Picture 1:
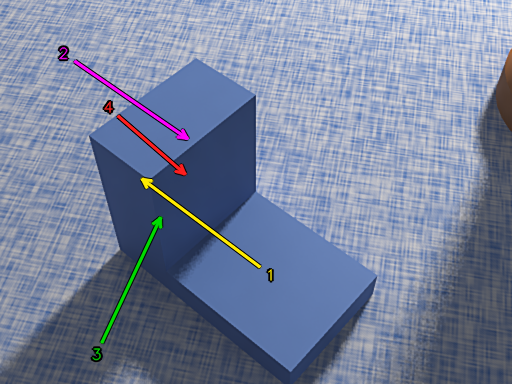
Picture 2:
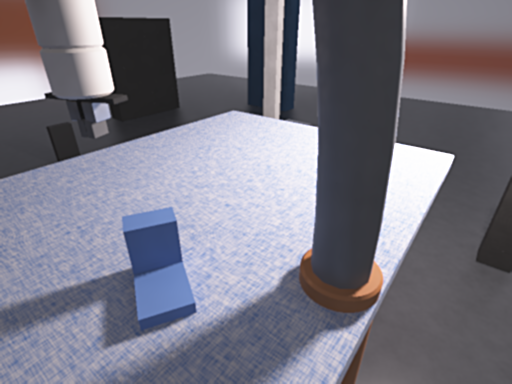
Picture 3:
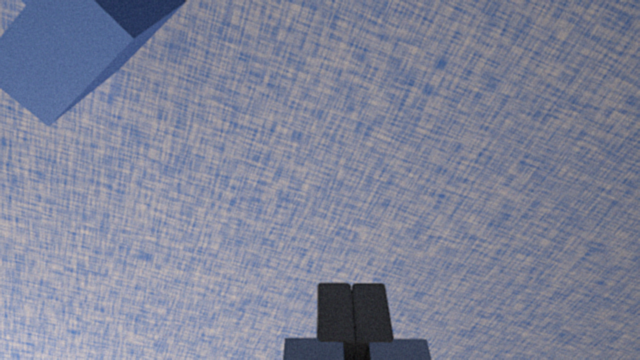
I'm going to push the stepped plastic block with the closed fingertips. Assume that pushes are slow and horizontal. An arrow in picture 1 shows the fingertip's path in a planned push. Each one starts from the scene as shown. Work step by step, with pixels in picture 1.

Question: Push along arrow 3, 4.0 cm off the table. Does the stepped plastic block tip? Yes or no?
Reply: Center of mass: (209, 209)
Path: (102, 342) to (160, 218)
The push is 4.0 cm up, and the edge of the base is 3.1 cm past the center of mass.
Tipping takes table friction over about 0.8, and most tables have less.
Answer: No

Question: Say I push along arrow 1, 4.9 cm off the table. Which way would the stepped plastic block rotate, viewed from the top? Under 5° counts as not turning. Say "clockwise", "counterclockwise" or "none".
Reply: Center of mass: (209, 209)
Path: (259, 266) to (142, 179)
Looking along the push, its line passes 1.7 cm left of the center of mass.
Pushing on the left turns it clockwise.
Answer: clockwise
